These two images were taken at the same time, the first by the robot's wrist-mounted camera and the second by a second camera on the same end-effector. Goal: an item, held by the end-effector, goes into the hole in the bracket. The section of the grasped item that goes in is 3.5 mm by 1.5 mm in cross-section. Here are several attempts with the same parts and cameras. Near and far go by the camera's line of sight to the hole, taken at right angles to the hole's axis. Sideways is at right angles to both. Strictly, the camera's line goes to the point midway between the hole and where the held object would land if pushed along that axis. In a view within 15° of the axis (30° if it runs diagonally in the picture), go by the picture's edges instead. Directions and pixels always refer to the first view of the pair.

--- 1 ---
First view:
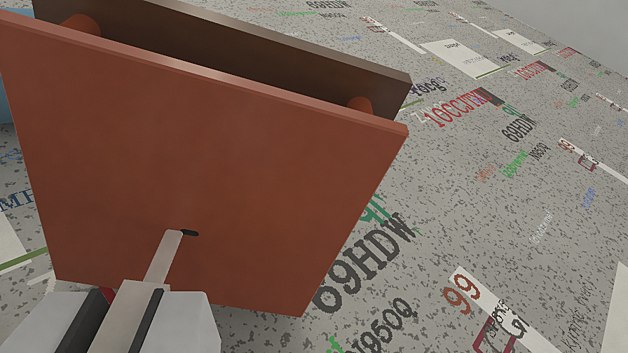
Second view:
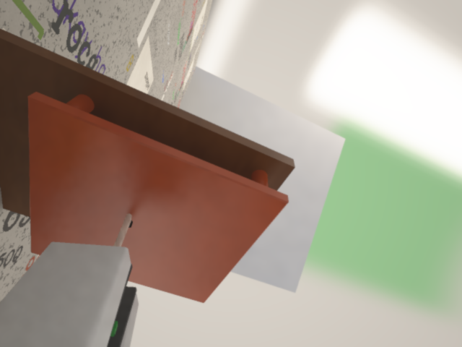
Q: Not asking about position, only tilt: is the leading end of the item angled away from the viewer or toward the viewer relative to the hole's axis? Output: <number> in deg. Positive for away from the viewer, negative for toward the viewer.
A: 3

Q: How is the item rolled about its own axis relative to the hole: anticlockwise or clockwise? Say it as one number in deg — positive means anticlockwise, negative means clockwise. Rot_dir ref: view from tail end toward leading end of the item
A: 7

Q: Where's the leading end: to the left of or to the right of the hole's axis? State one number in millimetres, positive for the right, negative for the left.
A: -3
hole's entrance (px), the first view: x=189, y=232
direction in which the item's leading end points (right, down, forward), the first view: [0.00, -0.61, 0.79]

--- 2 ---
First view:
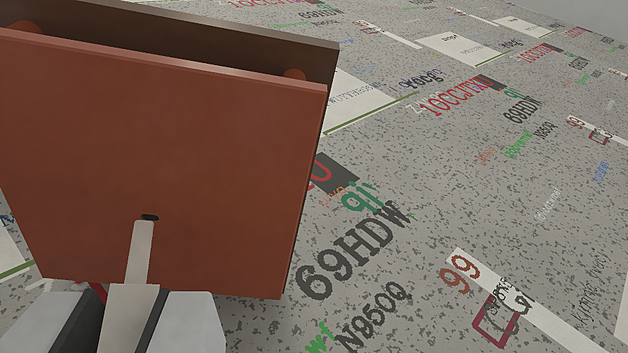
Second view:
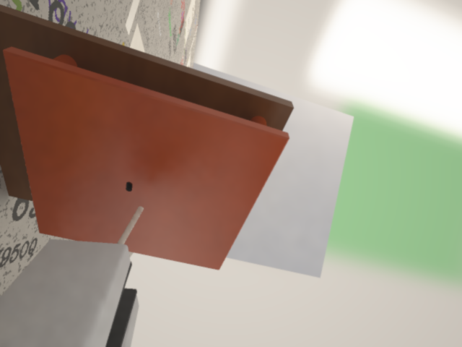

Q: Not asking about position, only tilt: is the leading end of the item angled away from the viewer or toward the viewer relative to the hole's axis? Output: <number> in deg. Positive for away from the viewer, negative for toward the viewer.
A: -4

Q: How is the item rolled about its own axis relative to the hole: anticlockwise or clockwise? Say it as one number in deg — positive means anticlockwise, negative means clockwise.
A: -13

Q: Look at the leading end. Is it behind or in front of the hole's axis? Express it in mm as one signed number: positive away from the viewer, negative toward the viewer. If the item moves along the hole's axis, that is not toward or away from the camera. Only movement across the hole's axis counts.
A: -5
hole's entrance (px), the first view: x=149, y=217
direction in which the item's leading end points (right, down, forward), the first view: [-0.18, -0.76, 0.63]

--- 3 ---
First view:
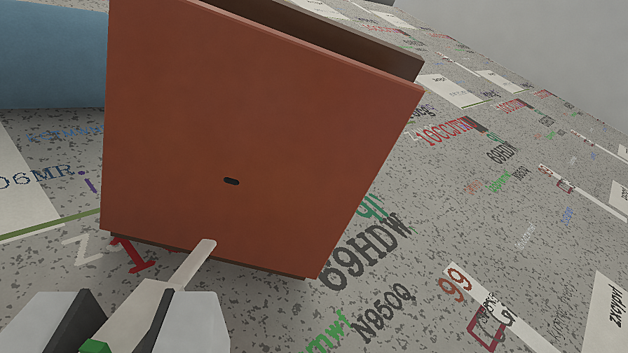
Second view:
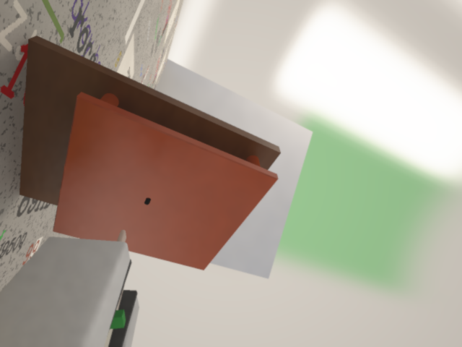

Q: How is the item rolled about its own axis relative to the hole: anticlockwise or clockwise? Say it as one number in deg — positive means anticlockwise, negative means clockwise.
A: 24

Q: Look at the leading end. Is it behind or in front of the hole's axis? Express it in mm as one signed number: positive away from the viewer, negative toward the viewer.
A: 4

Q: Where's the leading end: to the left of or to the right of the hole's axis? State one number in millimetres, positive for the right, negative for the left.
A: -1
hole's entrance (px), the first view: x=231, y=181
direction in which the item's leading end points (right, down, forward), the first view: [0.25, -0.49, 0.83]
